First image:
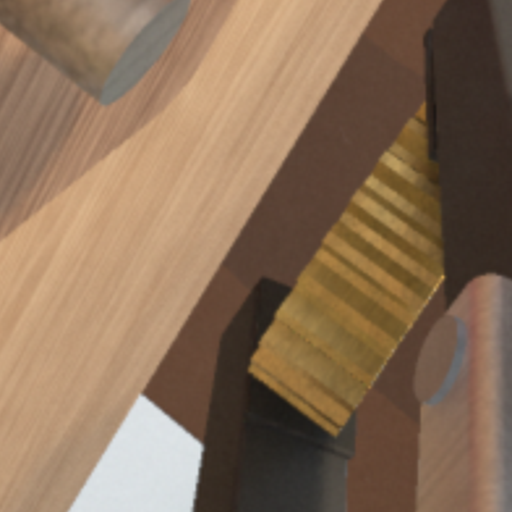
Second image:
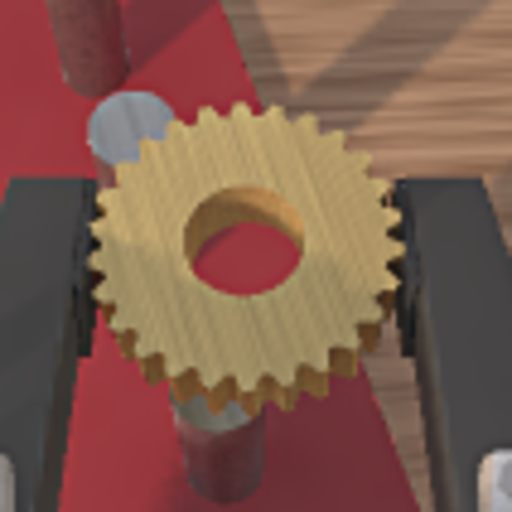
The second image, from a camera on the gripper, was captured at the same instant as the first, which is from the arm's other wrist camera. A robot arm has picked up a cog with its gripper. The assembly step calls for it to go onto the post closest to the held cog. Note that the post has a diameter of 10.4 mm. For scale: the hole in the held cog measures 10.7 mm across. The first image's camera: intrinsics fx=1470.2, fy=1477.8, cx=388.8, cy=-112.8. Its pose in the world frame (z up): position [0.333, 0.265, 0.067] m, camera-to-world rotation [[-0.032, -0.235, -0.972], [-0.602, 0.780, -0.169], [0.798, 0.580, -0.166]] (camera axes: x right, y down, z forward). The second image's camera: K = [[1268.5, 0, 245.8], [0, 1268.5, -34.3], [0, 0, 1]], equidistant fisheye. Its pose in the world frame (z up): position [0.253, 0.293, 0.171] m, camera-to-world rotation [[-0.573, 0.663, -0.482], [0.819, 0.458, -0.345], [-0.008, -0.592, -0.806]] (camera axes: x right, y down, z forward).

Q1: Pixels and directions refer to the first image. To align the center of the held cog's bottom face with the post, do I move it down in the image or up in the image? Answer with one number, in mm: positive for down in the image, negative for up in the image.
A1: -0.1

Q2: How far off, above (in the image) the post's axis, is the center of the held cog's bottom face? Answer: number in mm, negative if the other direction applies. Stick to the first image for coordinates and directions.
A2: -0.1

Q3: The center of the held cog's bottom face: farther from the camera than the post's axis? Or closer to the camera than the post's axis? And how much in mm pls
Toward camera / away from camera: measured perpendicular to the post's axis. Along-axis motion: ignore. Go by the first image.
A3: farther, 5.7 mm

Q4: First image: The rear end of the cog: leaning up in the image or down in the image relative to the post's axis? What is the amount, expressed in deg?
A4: up, 1.8 degrees

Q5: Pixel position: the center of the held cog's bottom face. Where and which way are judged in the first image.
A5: [357, 216]

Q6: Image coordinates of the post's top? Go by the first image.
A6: [146, 50]

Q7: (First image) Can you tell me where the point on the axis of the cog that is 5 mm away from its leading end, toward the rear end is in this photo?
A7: [410, 254]

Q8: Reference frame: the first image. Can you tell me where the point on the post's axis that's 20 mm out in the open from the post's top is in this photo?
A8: [355, 213]

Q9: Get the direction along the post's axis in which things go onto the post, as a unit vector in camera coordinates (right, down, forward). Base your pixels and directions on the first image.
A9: [-0.80, -0.58, 0.17]

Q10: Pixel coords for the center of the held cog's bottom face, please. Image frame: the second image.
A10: [248, 274]

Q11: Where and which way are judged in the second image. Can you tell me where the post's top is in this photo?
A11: [217, 384]

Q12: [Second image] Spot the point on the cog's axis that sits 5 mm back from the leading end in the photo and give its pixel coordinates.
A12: [245, 253]

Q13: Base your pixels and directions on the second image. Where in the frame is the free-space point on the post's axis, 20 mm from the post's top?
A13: [211, 320]

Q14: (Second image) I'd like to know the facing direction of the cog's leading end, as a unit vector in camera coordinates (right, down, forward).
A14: [0.04, 0.59, 0.80]

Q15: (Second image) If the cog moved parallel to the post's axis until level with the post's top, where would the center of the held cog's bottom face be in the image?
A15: [249, 344]

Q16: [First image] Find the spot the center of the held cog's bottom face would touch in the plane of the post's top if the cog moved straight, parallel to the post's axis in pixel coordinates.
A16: [158, 60]
